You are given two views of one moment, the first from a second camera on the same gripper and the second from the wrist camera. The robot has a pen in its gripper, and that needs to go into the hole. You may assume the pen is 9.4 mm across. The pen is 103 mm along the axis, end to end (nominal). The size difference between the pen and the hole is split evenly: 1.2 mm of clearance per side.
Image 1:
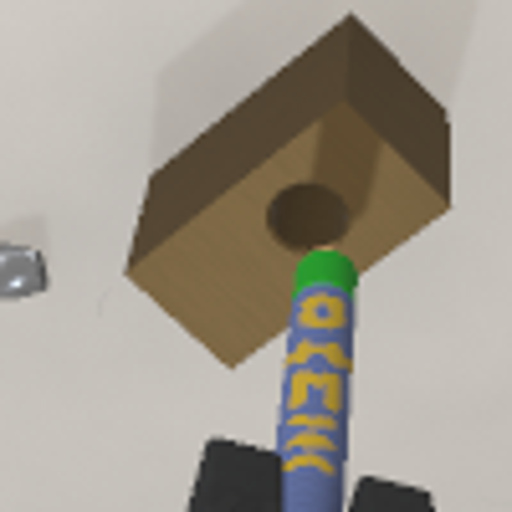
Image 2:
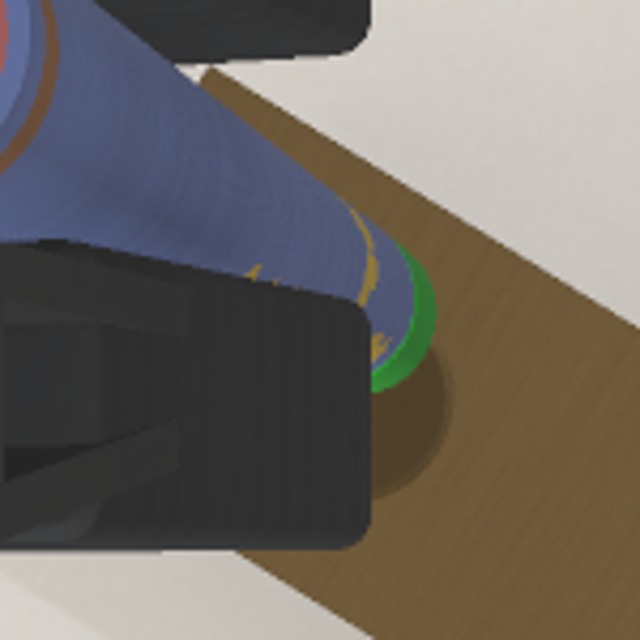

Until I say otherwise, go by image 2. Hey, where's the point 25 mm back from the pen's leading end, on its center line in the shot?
(280, 270)
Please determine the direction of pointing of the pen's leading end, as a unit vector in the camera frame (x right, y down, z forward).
[0.07, 0.00, 1.00]
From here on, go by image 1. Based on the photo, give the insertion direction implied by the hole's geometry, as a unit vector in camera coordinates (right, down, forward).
[0.06, -0.55, 0.83]
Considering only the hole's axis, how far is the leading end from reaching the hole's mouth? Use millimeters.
10.3 mm
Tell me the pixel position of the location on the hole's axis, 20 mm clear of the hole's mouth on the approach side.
(301, 289)
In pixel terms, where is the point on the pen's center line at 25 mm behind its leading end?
(318, 369)
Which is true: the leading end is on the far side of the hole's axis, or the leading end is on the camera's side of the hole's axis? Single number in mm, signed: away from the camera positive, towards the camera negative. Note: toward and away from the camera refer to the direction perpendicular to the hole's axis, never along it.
3.0
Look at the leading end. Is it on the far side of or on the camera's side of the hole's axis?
Far side
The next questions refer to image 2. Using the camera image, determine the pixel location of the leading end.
(358, 315)
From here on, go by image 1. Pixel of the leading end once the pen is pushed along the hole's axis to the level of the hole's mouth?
(329, 237)
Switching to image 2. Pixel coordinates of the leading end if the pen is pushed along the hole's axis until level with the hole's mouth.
(384, 329)
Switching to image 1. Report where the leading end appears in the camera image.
(326, 273)
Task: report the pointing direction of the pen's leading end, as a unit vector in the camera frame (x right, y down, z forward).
[0.06, -0.55, 0.83]
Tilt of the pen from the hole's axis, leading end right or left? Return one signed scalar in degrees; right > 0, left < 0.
0
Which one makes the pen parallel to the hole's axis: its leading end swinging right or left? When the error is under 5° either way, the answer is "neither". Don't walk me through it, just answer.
neither
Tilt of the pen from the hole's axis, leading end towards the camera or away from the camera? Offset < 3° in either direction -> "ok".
ok
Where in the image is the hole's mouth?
(308, 219)
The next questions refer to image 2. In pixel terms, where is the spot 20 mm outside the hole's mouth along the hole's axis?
(290, 373)
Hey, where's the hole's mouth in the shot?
(347, 396)
